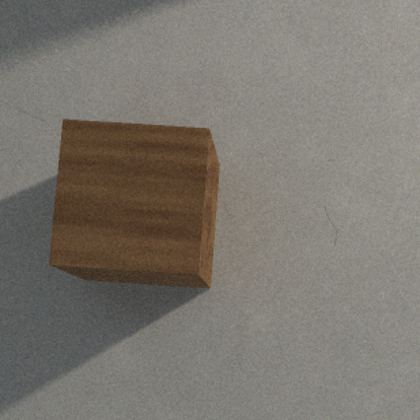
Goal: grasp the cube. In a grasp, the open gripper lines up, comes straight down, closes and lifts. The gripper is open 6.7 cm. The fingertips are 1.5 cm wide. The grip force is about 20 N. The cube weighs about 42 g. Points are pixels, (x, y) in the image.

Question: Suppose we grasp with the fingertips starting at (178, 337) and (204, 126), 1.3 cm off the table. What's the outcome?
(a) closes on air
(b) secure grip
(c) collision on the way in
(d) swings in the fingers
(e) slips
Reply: b
